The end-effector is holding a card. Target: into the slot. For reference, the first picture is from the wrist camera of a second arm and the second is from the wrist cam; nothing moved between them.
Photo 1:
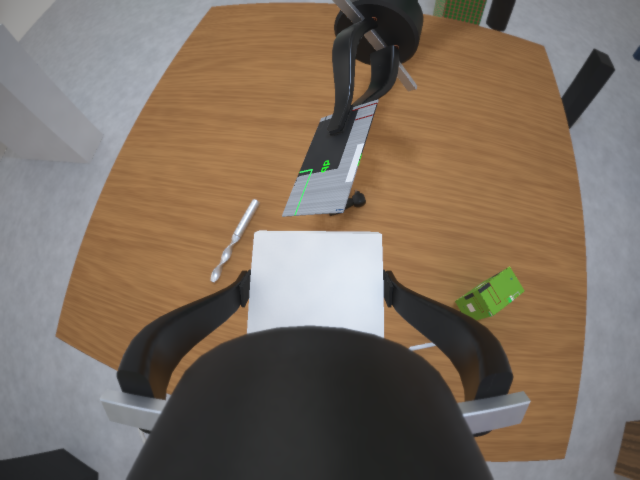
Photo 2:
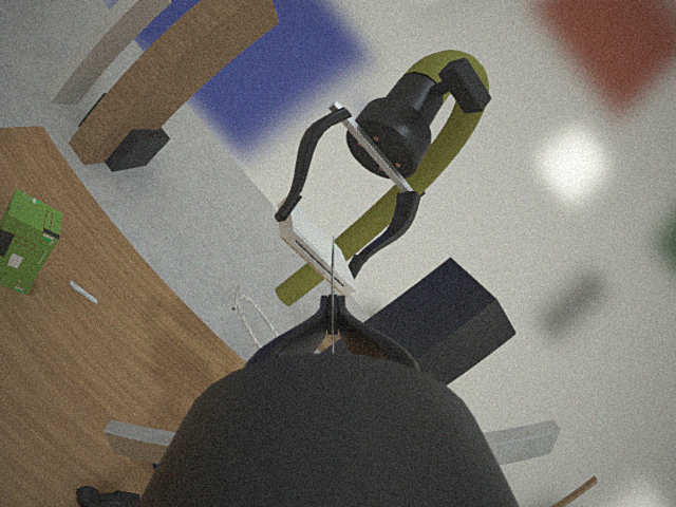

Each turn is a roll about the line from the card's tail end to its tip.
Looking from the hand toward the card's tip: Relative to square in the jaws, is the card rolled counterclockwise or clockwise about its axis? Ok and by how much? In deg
0°
